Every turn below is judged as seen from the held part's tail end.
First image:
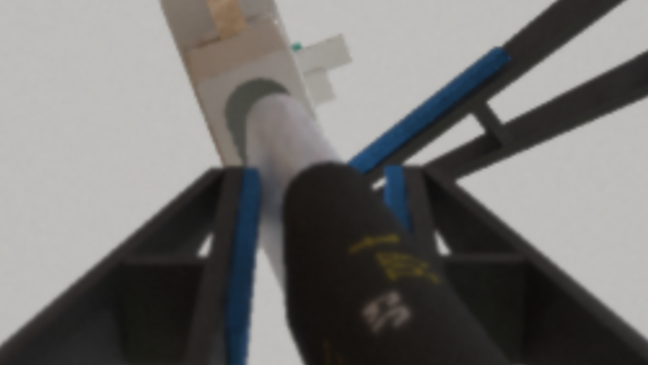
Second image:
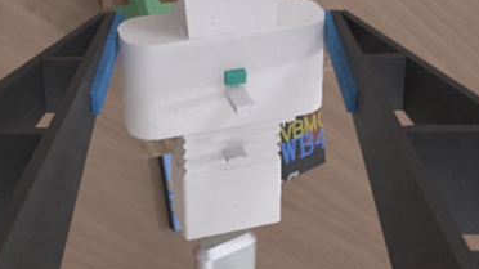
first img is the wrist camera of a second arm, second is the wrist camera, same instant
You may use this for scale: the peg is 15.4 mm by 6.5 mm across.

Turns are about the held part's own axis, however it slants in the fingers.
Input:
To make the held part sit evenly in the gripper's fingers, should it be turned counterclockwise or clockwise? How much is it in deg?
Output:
17° clockwise
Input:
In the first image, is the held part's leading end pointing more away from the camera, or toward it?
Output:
Toward
